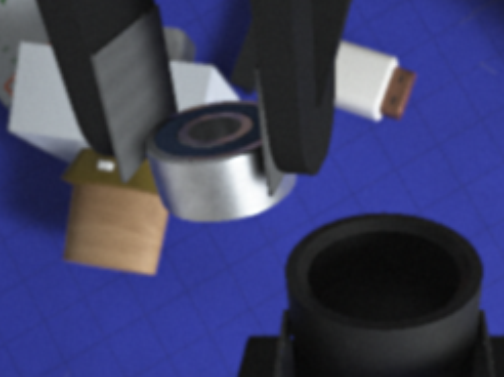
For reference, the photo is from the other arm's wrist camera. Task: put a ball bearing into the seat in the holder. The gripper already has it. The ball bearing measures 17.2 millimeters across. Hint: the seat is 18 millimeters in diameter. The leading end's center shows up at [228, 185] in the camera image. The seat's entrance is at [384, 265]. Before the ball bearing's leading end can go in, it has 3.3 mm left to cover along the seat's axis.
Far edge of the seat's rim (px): [375, 223]
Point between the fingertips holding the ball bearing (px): [220, 155]
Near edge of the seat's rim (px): [394, 314]
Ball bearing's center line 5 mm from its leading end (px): [219, 149]
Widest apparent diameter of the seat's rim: 154 px
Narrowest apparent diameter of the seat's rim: 91 px
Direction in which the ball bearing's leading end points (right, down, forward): [0.09, 0.77, 0.63]
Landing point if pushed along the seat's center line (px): [232, 207]
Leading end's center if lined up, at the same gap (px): [384, 241]
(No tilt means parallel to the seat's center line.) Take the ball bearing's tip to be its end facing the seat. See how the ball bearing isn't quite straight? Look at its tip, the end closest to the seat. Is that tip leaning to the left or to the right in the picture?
Right
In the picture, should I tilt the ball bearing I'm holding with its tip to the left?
Yes
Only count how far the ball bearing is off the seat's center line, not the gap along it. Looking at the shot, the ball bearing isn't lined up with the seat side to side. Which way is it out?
Left
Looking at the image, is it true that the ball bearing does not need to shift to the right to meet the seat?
No
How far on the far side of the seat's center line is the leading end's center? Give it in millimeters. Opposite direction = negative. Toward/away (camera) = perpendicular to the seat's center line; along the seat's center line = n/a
15
